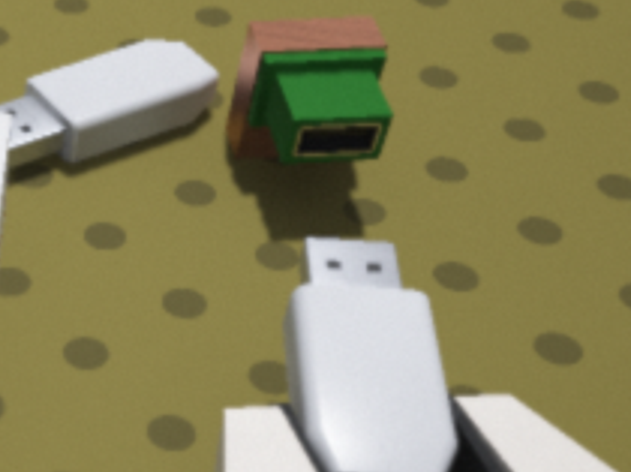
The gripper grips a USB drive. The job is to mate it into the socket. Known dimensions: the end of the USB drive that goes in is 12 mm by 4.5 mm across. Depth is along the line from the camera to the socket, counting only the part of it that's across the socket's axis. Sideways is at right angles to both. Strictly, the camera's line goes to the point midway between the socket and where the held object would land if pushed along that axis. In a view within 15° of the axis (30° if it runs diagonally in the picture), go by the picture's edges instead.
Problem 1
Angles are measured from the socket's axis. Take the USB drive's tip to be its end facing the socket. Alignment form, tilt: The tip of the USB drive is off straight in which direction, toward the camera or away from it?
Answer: The tip is off straight by 5° away from the camera.
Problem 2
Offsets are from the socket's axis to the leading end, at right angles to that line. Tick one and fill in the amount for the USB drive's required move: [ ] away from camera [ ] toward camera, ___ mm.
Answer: Away from camera, 11.8 mm
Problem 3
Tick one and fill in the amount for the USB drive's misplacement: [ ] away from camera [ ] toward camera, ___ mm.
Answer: Toward camera, 11.8 mm
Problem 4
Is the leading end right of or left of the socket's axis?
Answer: left
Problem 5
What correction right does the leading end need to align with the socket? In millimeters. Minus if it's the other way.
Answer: 4.7
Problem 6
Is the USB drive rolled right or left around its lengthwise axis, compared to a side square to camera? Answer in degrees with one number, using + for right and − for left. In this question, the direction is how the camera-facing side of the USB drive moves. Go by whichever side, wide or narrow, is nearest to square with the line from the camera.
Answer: 21
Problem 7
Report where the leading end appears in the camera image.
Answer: (345, 252)
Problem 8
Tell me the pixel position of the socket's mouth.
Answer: (337, 139)
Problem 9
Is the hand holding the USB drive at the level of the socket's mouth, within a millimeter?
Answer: no
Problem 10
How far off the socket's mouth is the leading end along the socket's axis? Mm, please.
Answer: 36.1 mm
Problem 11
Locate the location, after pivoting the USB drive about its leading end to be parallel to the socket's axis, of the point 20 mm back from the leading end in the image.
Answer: (385, 353)
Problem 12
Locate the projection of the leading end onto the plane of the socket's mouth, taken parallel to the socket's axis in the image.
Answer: (286, 100)
